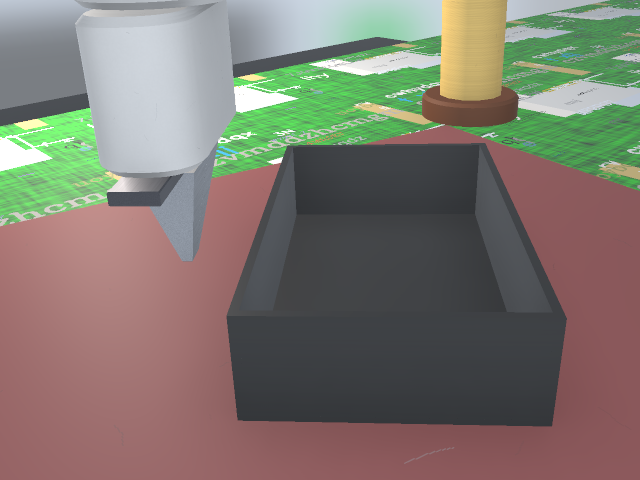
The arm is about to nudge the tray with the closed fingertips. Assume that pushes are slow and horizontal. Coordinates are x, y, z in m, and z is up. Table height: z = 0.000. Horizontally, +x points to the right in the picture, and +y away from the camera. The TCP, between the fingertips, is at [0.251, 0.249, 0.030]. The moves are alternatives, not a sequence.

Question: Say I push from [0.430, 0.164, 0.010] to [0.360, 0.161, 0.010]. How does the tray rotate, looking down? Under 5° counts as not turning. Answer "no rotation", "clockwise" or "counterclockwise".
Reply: clockwise

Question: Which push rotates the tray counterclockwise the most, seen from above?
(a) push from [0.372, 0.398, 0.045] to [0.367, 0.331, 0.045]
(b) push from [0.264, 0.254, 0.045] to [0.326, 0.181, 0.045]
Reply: (b)

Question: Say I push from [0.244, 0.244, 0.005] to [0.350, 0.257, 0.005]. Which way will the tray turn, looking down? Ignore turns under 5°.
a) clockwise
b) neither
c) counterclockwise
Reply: b

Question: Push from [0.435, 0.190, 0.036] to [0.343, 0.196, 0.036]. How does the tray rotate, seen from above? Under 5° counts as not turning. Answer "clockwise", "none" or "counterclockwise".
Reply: clockwise

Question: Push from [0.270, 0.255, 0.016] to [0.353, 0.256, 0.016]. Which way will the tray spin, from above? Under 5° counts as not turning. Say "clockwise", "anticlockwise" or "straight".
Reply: straight

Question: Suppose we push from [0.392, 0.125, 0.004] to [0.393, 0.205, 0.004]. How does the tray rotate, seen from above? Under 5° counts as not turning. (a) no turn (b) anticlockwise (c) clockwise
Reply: b
